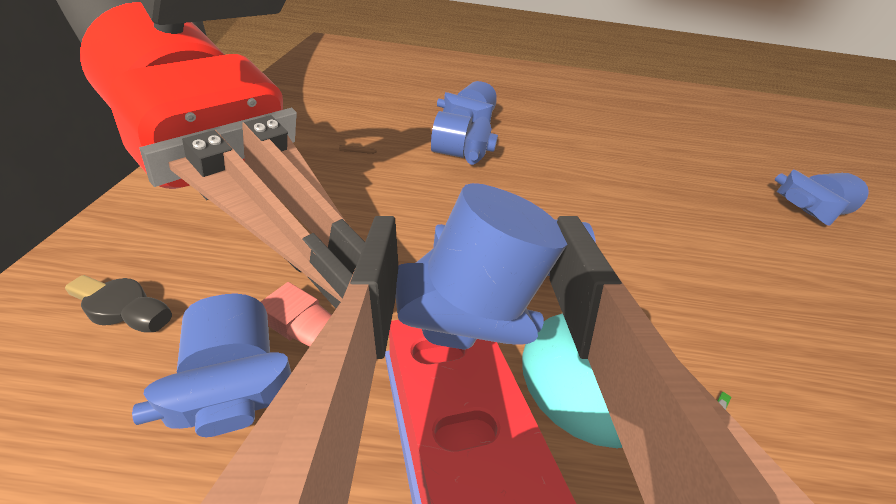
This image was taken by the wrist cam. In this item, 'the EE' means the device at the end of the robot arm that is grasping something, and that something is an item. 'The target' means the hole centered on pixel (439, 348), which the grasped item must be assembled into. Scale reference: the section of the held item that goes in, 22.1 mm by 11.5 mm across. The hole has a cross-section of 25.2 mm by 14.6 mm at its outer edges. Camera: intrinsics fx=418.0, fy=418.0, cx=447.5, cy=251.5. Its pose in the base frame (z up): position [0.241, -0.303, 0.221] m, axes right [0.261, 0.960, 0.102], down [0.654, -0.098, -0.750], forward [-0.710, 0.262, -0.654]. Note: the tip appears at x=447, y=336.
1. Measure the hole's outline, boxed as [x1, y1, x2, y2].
[412, 335, 465, 362]

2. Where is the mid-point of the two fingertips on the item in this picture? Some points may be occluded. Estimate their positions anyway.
x=475, y=249

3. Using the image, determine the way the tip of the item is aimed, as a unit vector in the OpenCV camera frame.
[-0.38, 0.79, 0.48]

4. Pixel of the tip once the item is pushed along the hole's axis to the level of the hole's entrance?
x=442, y=382

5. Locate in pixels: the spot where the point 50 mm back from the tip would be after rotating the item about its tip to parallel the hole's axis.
x=458, y=228

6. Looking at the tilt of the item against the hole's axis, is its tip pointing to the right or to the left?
Left

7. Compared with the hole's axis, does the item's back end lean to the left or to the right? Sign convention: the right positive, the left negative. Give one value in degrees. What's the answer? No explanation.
18.2

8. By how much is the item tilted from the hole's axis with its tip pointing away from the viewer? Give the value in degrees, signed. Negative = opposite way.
-4.9

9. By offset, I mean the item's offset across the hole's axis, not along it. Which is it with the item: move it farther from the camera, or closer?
Move it farther from the camera, 19.2 mm.

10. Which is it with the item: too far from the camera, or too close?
Too close to the camera, 19.2 mm.

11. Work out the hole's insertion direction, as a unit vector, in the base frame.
[0.11, 0.00, -0.99]

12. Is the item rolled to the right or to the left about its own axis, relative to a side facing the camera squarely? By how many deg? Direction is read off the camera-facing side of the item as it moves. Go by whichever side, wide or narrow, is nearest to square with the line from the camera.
Right, 29.8°

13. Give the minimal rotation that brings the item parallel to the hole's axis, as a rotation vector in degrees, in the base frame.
[19, -2, 2]

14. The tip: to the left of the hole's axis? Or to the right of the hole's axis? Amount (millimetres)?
Right, 2.9 mm

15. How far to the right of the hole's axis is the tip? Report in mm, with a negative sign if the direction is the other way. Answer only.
2.9

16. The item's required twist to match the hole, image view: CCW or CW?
CCW

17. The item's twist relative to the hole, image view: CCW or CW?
CW

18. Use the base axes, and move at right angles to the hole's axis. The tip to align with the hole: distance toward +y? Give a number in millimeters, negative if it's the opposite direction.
3.5

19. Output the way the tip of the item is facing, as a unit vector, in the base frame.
[0.08, -0.32, -0.94]

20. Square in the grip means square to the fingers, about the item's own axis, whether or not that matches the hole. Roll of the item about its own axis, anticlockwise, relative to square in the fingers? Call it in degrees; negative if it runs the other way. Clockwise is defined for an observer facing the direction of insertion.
10.5
